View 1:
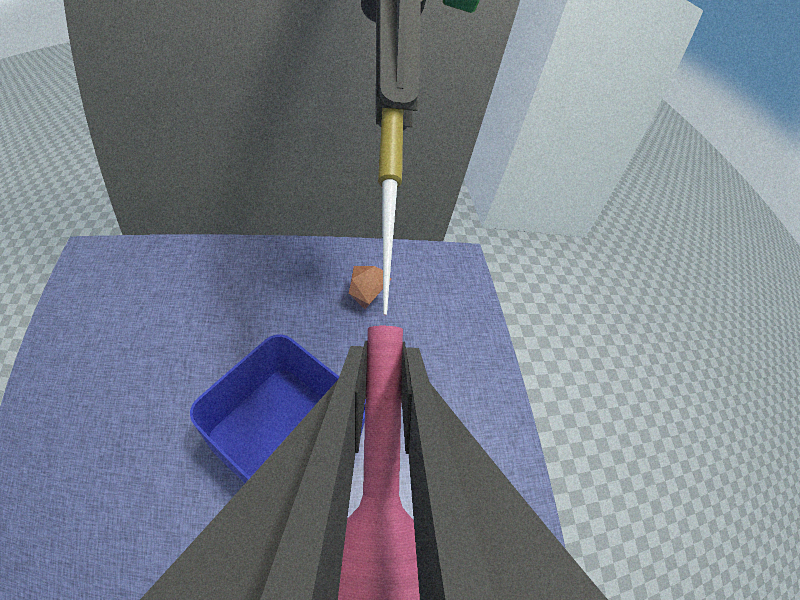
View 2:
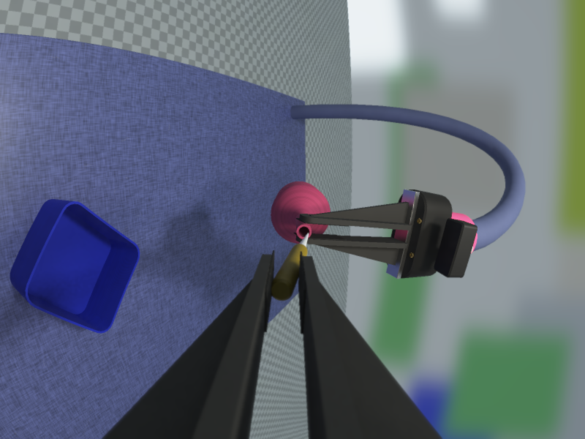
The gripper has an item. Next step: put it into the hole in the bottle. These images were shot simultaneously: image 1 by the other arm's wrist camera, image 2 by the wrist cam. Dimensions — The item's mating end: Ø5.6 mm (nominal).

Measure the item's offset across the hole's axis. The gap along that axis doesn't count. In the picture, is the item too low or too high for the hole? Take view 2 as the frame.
It's too low in the picture.
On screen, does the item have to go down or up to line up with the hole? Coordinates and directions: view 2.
Up
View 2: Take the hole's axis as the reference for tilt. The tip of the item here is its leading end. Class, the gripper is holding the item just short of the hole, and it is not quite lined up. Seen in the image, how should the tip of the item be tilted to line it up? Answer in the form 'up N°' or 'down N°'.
up 2°
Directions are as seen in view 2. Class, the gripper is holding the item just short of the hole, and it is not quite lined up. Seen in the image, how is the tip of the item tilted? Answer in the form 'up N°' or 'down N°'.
down 2°
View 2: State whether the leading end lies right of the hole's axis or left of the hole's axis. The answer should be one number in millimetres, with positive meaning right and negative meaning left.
2.7
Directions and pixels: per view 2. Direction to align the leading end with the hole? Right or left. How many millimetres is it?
left, 2.7 mm
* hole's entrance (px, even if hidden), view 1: (385, 328)
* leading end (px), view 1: (385, 314)
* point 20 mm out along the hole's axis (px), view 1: (387, 270)
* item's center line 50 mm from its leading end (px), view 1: (389, 189)
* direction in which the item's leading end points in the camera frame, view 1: [-0.02, 0.92, -0.39]
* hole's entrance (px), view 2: (304, 231)
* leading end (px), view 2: (308, 233)
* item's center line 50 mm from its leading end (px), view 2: (300, 250)
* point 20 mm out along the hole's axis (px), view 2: (305, 237)
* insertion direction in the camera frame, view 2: [0.01, -0.16, 0.99]
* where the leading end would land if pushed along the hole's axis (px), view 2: (307, 232)
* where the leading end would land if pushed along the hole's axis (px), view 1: (384, 327)
